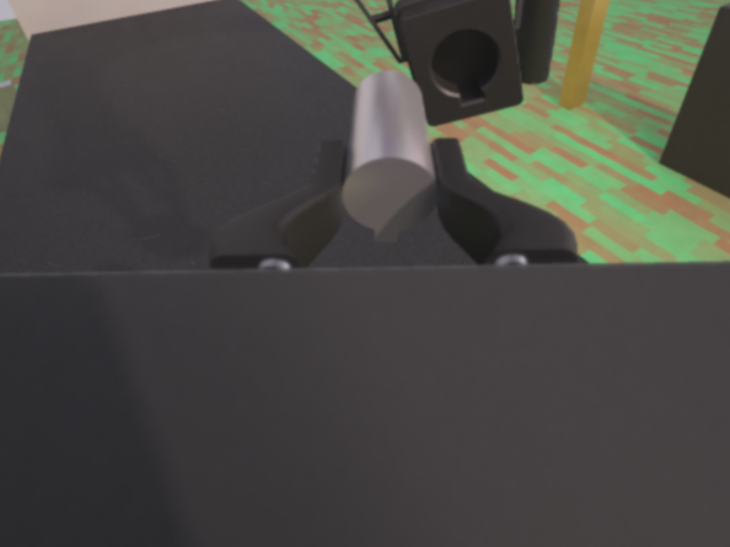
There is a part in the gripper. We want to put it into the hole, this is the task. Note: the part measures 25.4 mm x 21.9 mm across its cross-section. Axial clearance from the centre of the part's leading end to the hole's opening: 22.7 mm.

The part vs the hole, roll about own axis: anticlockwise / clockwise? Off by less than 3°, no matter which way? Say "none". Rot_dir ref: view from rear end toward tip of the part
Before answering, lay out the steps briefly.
Across its tip, its midline runs from [354, 100] to [421, 104]
Matched to the hole, that would run from [355, 110] to [421, 93]
So it's rolled about 20° clockwise
Final answer: clockwise
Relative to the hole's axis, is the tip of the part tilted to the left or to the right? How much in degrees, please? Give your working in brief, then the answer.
Tip at [387, 102]
30 mm back along its center line: [389, 156]
If it were straight, that would be at [390, 154]
The difference has a component of 1.5 px to the left
At about 3.83 px/mm, that's 1.5 / 3.83 = 0.4 mm
Its rear end leans asin(0.4 / 30) = 1° that way, so its tip points to the right
Final answer: right, 1°
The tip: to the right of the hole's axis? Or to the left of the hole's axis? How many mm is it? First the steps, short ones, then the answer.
Tip at [387, 102], hole at [465, 64]
Gap along the axis ≈ 22.7 mm
Pushed straight in, it lands at [386, 74]
Its miss has a component of 78.5 px to the left
Scale that way ≈ 2.79 px/mm
Offset = 78.5 / 2.79 = 28.1 mm
Final answer: left, 28.1 mm
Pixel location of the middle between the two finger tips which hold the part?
[389, 154]
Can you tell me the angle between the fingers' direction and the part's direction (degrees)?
0°
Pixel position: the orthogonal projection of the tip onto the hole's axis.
[477, 91]
